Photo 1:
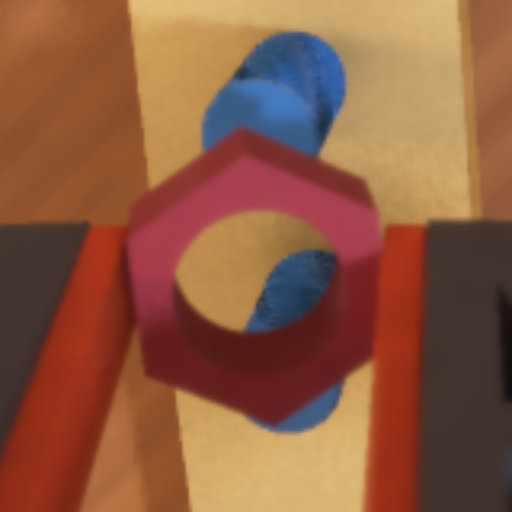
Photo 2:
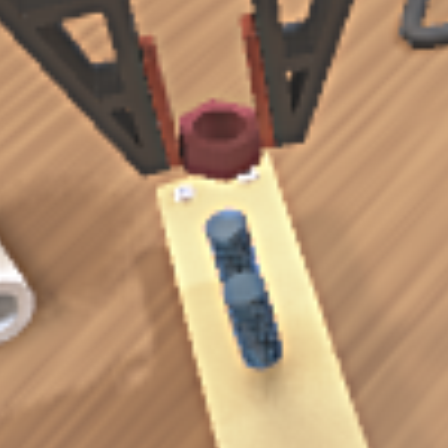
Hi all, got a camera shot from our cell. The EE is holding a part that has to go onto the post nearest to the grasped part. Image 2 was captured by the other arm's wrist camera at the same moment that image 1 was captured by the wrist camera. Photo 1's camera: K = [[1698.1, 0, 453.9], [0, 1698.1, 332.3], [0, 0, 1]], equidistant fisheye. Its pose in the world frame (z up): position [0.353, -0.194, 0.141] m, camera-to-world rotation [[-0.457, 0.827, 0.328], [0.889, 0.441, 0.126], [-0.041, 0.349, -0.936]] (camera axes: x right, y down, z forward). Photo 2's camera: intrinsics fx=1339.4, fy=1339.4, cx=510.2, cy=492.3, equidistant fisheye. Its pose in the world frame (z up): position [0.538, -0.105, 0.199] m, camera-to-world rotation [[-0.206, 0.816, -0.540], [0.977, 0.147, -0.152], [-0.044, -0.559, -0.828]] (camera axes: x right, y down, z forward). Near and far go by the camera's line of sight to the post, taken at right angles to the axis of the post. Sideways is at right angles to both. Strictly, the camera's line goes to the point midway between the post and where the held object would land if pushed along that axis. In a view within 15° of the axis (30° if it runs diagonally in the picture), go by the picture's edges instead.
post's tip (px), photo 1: (258, 138)
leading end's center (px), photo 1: (254, 254)
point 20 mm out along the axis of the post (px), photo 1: (202, 229)
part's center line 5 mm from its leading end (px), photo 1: (258, 283)
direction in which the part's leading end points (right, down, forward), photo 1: [-0.15, -0.34, 0.93]
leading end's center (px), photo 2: (219, 156)
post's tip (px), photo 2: (225, 222)
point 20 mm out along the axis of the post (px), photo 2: (201, 139)
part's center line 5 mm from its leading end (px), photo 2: (219, 133)
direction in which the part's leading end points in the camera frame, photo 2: [-0.14, 0.60, 0.79]
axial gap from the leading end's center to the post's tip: 17.2 mm
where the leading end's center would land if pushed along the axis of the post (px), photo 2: (239, 228)
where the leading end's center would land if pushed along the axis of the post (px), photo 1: (295, 173)
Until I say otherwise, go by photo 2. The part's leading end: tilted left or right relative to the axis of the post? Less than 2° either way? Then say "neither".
left
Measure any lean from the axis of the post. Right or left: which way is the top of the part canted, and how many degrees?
Right, 11 degrees
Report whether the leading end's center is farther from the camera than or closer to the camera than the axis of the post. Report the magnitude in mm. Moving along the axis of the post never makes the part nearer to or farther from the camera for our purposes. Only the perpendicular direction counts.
closer, 2.4 mm
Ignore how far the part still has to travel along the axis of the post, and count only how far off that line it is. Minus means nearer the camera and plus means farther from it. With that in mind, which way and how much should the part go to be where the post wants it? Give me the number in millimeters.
+2.4 mm
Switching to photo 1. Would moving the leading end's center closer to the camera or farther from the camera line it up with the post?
closer
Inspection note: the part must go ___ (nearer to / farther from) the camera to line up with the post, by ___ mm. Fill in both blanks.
Nearer to, 0.8 mm
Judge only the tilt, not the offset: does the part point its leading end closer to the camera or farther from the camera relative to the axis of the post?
farther
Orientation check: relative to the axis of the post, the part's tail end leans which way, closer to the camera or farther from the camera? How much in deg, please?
closer, 6°
